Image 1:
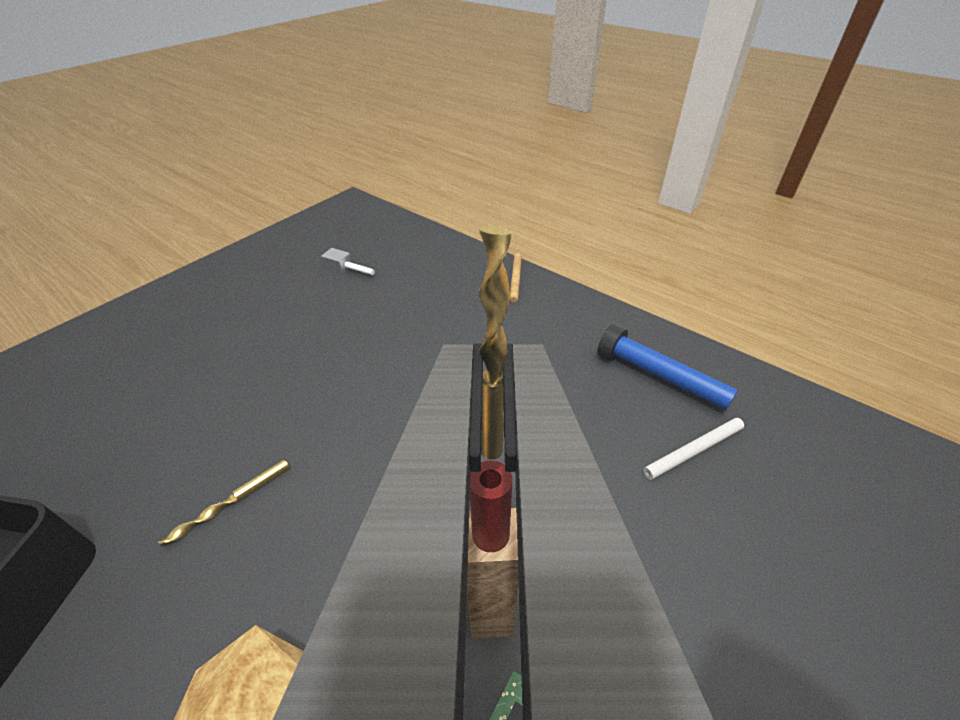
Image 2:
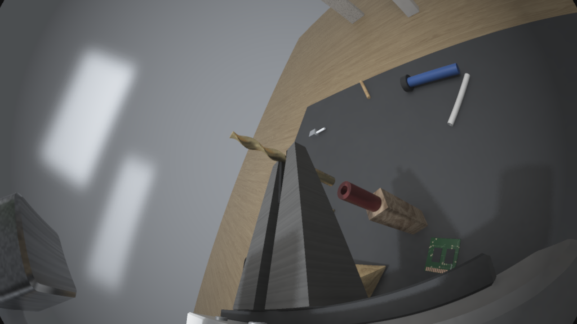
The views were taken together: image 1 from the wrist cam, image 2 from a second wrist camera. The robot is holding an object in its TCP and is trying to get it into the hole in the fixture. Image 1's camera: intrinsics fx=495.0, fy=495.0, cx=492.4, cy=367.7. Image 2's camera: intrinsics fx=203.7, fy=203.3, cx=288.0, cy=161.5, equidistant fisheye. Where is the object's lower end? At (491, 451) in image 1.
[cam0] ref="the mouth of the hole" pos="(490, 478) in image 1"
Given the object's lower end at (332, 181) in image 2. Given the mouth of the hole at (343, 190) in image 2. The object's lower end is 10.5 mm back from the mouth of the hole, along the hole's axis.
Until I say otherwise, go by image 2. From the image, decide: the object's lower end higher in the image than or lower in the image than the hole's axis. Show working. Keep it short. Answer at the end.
Leading end at (332, 181), hole at (343, 190)
Gap along the axis ≈ 10.5 mm
Pushed straight in, it lands at (343, 187)
Its miss has a component of 2.8 px toward the top of the picture
Scale that way ≈ 1.48 px/mm
Offset = 2.8 / 1.48 = 1.9 mm
Final answer: higher
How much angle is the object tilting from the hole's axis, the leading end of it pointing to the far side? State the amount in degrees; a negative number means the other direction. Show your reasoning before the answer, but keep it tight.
If it were straight, the object would be seen about 53° from end-on
It's seen about 53° from end-on
Its tail end leans 53 - 53 = 0°
Final answer: 0
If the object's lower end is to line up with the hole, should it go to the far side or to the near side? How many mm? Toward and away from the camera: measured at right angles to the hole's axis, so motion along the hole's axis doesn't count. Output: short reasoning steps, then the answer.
Image 2: leading end at (332, 181), hole at (343, 190)
Image 1: leading end at (491, 451), hole at (490, 478)
Let g be the gap along the axis, d the offset away from image 2's camera, and s the offset downward in image 2
s ≈ -1.9 mm
In image 2 it looks 9.1 mm out along the axis: 0.76 g + 0.65 d + 0.01 s = 9.1
In image 1 it looks 0.3 mm across the axis (right is positive): -0.65 d - 0.76 s = 0.3
Solving: g = 10.5 mm, d = 1.8 mm
Final answer: near side, 1.8 mm
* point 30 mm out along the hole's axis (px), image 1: (490, 415)
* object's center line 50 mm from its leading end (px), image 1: (493, 316)
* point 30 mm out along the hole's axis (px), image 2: (309, 174)
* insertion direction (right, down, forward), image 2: [0.84, 0.38, 0.39]
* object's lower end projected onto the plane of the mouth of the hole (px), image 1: (491, 471)
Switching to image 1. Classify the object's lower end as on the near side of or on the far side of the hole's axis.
far side
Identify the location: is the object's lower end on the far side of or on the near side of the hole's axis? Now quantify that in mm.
far side, 2.5 mm
